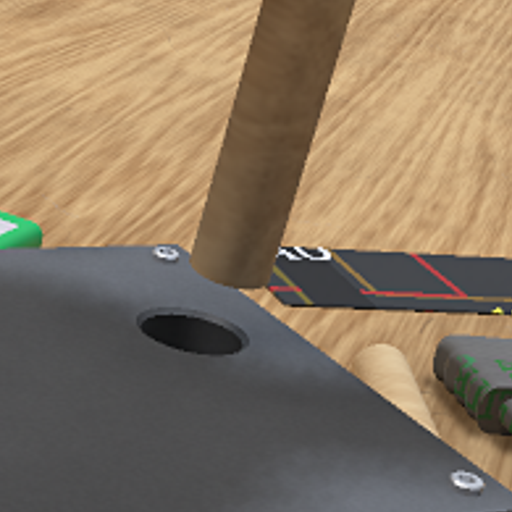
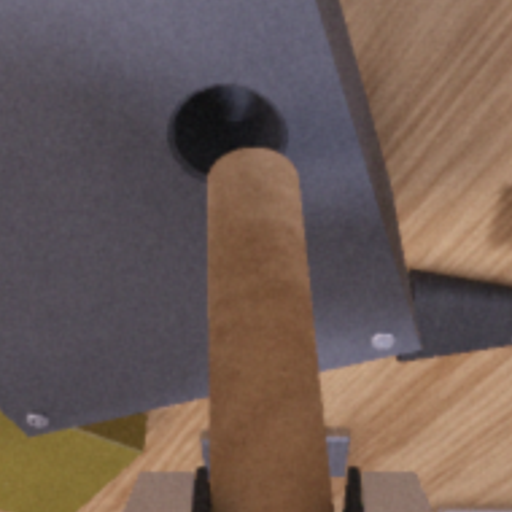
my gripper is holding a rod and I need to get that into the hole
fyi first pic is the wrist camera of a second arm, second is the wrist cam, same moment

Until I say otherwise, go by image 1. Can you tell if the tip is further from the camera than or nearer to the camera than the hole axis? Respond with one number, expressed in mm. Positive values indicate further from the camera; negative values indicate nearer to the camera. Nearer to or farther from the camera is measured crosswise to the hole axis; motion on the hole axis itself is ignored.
1.0

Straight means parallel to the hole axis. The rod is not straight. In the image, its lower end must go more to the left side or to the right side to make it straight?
right

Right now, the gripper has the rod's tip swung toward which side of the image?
Left

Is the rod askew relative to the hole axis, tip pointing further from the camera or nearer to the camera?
further

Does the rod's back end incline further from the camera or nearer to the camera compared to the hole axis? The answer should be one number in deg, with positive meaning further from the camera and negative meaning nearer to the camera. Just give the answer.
-4

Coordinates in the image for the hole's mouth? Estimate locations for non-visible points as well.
(192, 330)

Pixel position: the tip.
(229, 269)

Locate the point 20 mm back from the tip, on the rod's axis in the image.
(269, 132)

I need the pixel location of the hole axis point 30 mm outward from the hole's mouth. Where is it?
(237, 118)

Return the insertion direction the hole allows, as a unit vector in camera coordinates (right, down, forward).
[-0.14, 0.93, 0.35]

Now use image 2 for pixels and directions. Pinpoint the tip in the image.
(252, 184)

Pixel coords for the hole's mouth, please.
(227, 138)

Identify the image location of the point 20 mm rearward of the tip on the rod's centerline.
(260, 318)

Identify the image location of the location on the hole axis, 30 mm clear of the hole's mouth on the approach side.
(220, 312)

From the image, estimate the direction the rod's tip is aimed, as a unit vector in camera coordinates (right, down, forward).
[-0.06, -0.82, 0.57]

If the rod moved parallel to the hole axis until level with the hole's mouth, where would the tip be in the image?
(253, 138)

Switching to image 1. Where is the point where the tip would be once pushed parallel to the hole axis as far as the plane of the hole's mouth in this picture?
(215, 332)

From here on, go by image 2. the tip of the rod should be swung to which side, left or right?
right

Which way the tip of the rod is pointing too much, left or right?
It points too much to the left.
